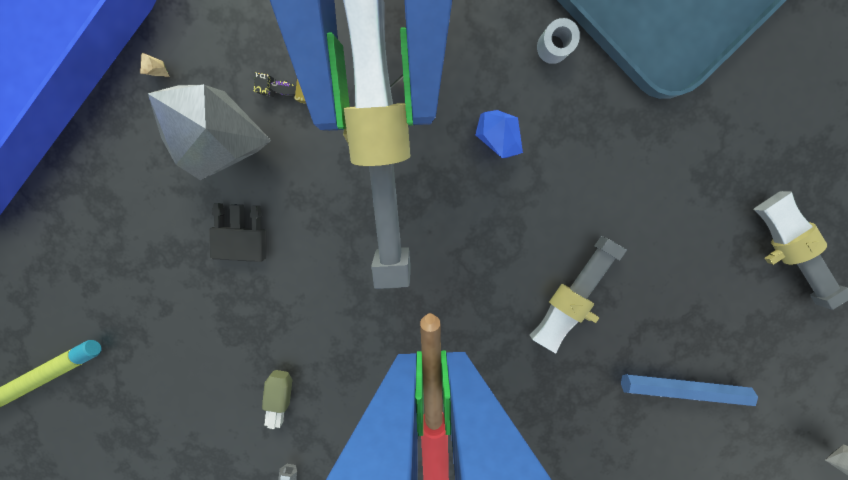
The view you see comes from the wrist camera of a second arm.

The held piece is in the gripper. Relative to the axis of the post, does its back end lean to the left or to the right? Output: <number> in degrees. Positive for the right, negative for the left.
-1

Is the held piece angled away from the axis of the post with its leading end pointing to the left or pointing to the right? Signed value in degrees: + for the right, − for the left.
1

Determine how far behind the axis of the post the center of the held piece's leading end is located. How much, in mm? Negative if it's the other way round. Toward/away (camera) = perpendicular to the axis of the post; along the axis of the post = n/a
13

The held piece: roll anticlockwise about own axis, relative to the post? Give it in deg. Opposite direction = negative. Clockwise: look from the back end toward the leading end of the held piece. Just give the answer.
0

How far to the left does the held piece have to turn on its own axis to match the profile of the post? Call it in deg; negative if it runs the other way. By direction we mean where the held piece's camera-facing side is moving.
0

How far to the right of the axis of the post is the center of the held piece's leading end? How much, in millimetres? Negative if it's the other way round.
-12

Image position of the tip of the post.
[430, 318]

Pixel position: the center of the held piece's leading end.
[393, 278]

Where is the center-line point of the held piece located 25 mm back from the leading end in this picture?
[386, 210]

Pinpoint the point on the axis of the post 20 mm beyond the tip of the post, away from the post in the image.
[428, 264]

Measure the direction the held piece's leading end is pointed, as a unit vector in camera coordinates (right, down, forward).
[0.06, 0.93, 0.37]

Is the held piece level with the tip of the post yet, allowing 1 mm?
no

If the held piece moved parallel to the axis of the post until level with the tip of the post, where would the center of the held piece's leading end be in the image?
[395, 300]
